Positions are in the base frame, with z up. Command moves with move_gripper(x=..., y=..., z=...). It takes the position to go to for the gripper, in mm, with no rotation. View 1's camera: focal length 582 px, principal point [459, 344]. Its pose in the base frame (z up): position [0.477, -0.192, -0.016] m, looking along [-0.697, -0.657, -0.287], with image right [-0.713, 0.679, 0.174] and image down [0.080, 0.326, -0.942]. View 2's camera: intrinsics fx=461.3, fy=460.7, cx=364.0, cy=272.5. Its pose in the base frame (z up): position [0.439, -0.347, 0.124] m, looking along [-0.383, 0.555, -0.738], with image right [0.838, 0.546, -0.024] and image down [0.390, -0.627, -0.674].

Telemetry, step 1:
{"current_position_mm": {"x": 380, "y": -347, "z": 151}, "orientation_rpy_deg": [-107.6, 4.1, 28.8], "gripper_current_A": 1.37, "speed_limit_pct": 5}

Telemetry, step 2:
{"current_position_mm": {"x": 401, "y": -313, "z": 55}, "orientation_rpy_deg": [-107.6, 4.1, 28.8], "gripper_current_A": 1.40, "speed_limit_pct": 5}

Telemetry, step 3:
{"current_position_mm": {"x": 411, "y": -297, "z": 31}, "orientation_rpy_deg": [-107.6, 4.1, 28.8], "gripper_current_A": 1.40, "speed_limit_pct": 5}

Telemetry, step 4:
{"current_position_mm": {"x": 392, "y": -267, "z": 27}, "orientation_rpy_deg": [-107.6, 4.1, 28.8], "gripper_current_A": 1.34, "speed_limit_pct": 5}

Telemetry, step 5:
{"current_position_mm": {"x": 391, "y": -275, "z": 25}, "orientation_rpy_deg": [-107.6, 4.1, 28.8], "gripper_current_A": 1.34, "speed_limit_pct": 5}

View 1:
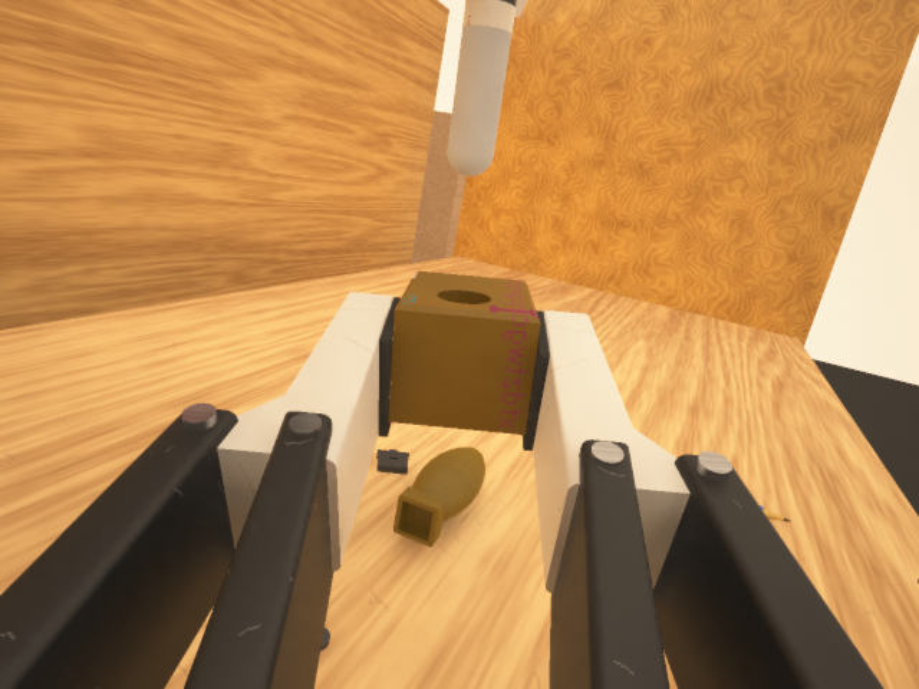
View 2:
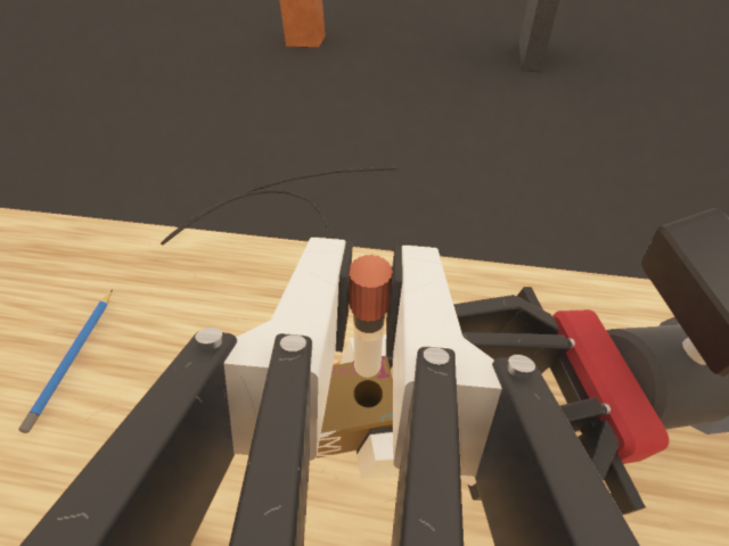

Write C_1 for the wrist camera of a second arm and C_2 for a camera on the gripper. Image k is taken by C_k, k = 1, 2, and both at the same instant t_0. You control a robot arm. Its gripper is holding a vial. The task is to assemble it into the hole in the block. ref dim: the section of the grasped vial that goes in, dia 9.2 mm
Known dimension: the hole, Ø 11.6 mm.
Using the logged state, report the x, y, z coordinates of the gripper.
{"x": 391, "y": -275, "z": 25}
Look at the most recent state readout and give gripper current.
1.34 A
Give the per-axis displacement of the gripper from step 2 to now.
{"x": -10, "y": 38, "z": -30}
